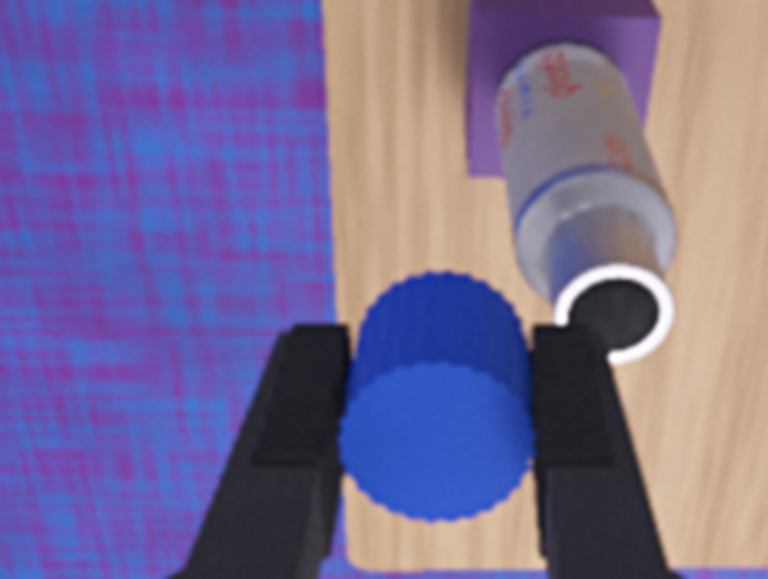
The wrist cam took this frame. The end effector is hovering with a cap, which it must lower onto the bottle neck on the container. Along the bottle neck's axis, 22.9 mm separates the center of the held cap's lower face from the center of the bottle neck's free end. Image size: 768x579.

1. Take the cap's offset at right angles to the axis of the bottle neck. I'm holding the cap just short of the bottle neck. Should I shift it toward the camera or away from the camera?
I should shift it away from the camera.
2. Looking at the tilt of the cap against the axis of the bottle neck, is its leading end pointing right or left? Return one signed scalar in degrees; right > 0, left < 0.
1
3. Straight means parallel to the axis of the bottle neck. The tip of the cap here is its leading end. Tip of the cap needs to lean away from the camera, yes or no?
No
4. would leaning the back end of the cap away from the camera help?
yes
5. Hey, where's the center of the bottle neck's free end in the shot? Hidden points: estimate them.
[613, 316]
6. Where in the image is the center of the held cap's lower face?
[442, 345]
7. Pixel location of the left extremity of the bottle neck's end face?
[554, 324]
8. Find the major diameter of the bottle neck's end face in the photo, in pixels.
120
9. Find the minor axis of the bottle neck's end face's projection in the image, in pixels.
96
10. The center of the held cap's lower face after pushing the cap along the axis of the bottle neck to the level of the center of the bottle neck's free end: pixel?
[440, 258]
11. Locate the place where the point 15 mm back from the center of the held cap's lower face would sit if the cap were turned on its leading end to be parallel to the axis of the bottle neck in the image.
[444, 415]
